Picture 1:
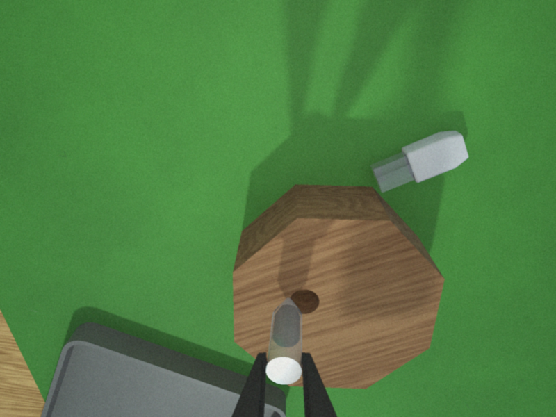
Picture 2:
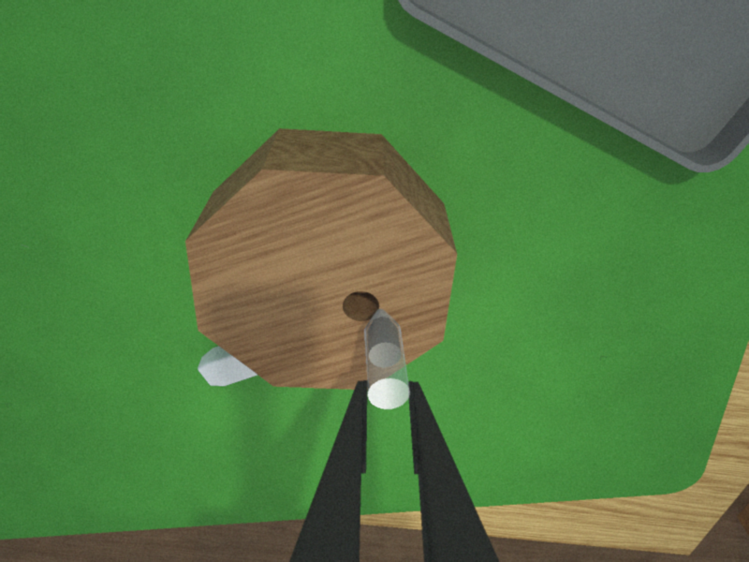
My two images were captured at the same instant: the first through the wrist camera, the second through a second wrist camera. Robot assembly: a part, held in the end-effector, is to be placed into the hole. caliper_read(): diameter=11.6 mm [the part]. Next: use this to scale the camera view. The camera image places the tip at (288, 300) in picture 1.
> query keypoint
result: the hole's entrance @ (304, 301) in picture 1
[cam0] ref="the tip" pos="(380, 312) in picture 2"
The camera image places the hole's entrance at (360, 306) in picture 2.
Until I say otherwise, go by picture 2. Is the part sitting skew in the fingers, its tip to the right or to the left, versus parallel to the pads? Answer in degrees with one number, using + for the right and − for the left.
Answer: -2.9
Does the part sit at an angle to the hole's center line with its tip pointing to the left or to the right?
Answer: left
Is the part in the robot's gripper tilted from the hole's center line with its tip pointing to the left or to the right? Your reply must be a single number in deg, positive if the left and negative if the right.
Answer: 2.6
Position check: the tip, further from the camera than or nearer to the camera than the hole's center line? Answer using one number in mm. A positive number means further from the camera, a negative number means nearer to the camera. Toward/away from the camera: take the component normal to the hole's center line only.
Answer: 1.6
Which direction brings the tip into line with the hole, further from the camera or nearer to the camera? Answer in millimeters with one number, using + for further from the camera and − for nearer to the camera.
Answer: -1.6
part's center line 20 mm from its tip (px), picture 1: (286, 333)
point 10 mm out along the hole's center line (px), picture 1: (305, 317)
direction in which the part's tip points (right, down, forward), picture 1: [0.06, -0.40, 0.92]
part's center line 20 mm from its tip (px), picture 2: (384, 351)
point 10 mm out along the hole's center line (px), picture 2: (360, 324)
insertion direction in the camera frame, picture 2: [-0.01, -0.55, 0.84]
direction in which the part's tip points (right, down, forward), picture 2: [-0.05, -0.55, 0.84]
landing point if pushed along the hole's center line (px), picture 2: (380, 310)
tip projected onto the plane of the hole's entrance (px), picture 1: (288, 299)
